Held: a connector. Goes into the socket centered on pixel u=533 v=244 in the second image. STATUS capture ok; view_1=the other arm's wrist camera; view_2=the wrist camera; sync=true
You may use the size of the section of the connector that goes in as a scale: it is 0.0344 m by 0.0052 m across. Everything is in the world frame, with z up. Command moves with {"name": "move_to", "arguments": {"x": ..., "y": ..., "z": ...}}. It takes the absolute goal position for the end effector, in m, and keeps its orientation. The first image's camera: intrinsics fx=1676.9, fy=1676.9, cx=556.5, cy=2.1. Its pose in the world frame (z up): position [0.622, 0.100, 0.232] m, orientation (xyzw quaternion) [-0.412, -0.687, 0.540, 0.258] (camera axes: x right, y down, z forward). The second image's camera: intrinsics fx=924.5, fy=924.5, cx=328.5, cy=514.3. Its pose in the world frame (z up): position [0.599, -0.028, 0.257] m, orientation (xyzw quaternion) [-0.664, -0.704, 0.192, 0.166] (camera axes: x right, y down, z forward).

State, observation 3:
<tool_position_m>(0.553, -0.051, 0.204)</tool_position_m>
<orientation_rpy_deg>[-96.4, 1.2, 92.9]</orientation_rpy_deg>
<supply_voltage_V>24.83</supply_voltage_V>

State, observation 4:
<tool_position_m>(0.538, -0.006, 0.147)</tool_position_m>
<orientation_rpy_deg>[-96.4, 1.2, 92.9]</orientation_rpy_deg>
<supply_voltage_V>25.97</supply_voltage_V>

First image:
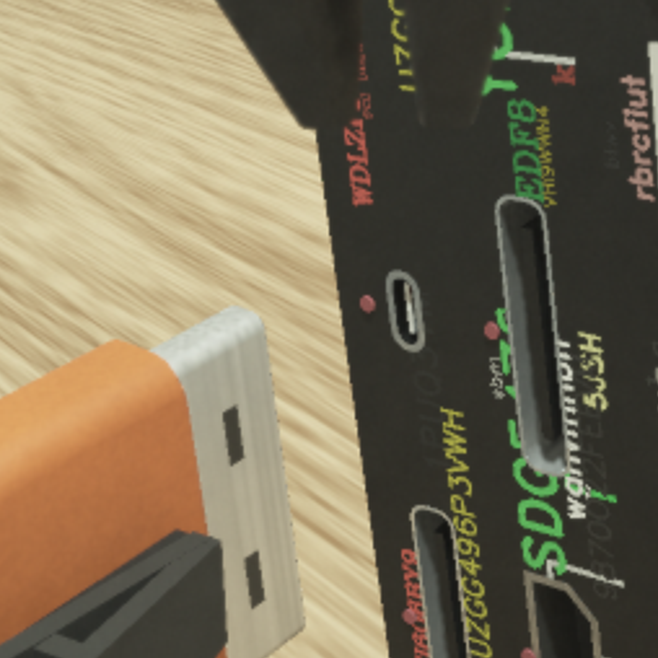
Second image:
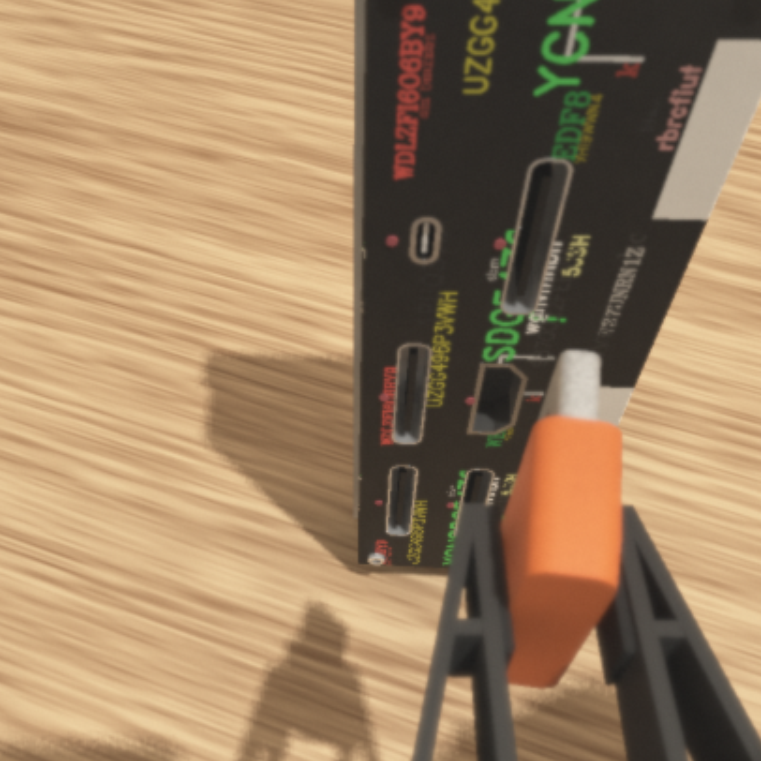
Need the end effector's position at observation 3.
(0.553, -0.051, 0.204)

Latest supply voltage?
25.97 V

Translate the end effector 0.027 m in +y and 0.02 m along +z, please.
{"name": "move_to", "arguments": {"x": 0.538, "y": 0.021, "z": 0.167}}

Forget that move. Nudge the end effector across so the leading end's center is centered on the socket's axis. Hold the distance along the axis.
{"name": "move_to", "arguments": {"x": 0.538, "y": -0.006, "z": 0.139}}
